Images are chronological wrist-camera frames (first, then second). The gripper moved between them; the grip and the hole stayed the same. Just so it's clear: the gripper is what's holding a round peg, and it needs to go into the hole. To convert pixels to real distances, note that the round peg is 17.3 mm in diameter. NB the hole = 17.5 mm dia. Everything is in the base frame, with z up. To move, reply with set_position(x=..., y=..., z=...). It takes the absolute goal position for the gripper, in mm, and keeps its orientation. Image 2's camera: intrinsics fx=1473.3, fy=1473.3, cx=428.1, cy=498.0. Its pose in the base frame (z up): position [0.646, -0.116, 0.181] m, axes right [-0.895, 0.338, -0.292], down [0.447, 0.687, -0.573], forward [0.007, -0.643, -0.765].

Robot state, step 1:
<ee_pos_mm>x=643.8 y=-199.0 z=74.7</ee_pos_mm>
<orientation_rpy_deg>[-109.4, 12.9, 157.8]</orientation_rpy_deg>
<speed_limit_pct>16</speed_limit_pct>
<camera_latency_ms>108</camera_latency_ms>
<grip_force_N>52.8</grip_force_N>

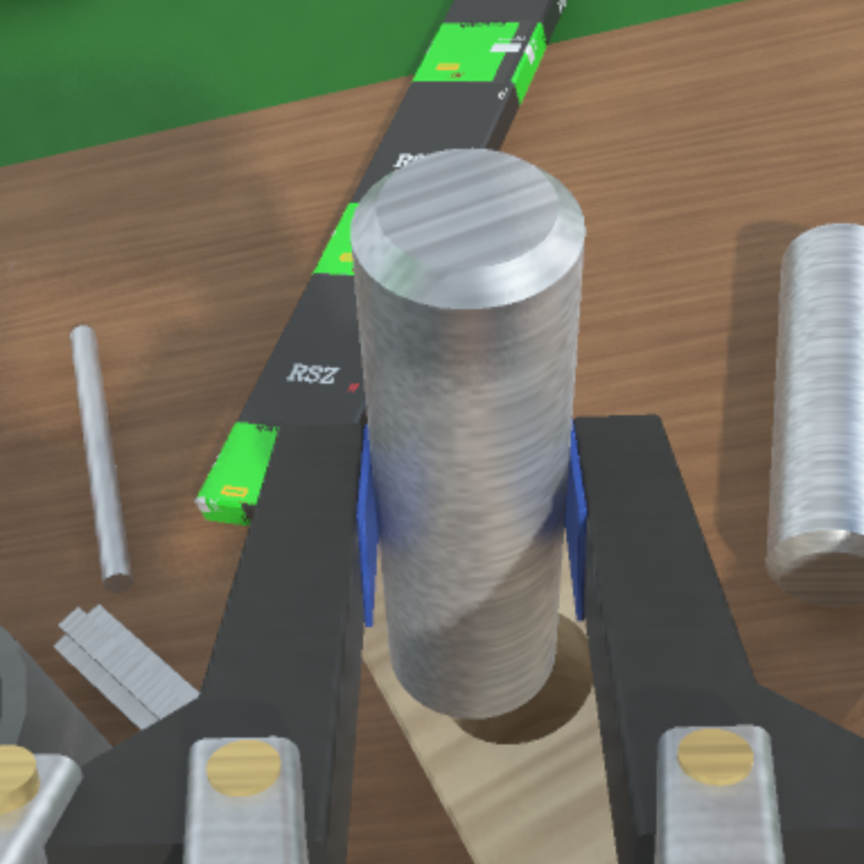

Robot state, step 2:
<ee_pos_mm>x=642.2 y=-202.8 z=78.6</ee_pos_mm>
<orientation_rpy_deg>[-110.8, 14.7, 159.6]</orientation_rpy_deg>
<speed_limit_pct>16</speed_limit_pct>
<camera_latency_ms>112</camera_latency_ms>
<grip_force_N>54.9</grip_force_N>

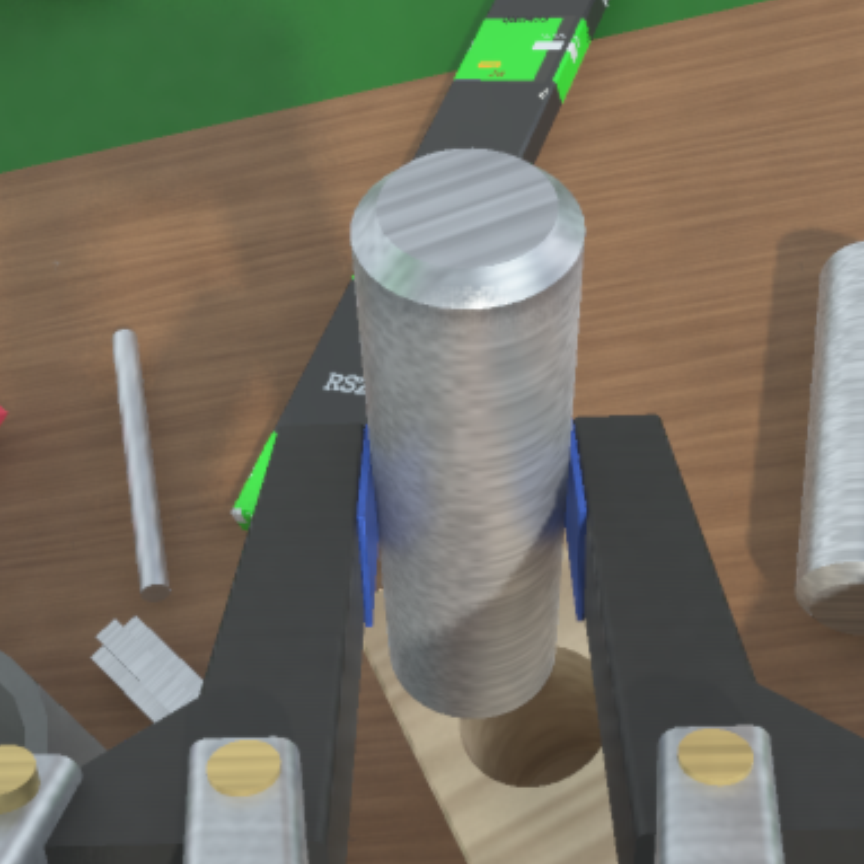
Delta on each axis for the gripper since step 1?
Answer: x=-1.6 y=-3.8 z=3.9
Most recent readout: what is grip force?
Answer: 54.9 N
